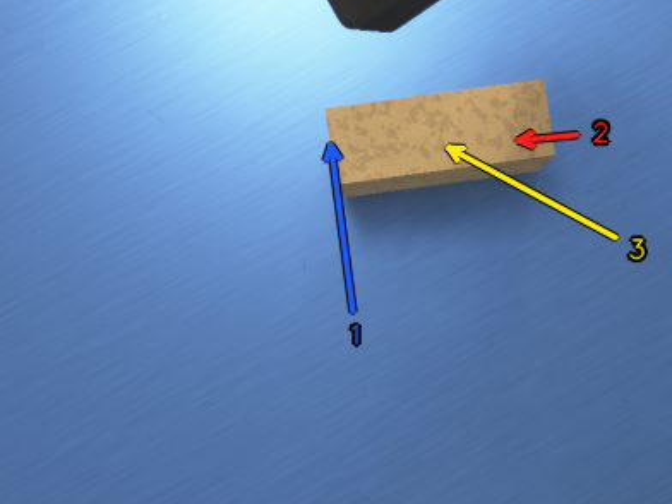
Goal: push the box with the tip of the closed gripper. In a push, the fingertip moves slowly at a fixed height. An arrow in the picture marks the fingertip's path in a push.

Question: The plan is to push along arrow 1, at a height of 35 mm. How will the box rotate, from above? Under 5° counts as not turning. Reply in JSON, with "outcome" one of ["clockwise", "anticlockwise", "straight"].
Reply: {"outcome": "clockwise"}

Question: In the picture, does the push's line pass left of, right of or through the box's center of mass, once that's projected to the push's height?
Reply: Left of it

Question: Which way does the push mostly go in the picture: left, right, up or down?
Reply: up
